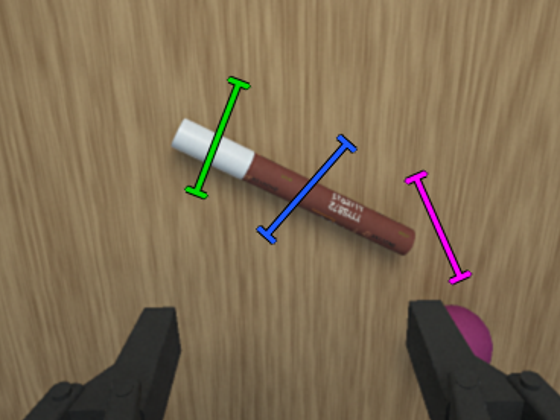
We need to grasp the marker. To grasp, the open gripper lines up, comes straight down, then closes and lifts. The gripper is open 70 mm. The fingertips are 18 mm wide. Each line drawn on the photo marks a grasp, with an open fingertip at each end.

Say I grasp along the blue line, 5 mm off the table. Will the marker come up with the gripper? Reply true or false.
true
